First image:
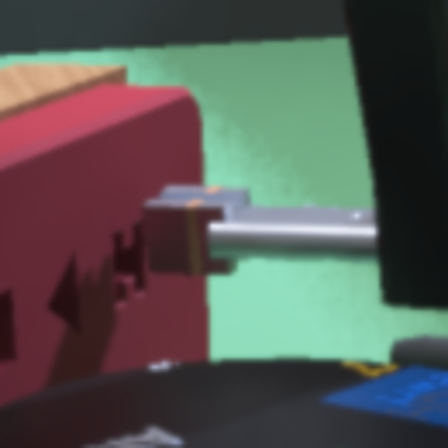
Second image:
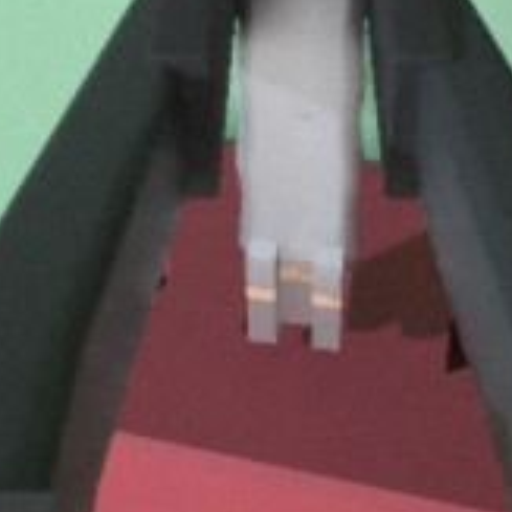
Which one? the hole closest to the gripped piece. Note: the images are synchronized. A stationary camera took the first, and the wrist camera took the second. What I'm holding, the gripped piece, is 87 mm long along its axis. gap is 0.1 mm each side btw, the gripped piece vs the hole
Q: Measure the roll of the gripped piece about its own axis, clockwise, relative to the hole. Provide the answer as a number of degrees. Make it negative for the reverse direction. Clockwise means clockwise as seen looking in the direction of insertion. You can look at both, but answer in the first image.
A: -6

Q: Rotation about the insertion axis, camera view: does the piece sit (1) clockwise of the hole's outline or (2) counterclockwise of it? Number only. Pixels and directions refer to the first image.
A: 2

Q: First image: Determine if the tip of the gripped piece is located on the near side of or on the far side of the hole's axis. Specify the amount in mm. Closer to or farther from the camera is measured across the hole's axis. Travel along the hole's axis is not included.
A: 3.6 mm to the near side

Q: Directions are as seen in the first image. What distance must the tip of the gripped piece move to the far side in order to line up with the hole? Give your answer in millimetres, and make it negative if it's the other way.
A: 3.6

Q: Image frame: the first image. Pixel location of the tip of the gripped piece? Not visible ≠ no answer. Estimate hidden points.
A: (157, 229)

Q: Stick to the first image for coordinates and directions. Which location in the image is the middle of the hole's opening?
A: (129, 264)

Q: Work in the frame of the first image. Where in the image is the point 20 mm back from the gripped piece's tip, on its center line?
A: (251, 231)

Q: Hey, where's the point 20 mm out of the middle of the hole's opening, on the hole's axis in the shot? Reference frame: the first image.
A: (221, 269)

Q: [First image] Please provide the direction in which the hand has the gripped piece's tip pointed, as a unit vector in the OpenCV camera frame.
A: [-0.92, -0.11, 0.36]

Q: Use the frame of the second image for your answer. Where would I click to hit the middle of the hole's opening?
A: (298, 301)

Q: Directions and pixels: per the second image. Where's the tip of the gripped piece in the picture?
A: (299, 309)

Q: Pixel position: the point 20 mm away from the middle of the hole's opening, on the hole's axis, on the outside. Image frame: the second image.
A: (298, 209)

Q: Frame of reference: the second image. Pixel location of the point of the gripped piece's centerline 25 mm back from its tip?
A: (300, 187)

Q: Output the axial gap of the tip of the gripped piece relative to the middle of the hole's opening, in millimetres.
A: 7.3

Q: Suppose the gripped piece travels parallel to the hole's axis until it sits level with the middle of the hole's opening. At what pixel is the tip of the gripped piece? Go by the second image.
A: (299, 343)

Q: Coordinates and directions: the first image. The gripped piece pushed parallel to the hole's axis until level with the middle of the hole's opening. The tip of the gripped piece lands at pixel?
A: (123, 227)
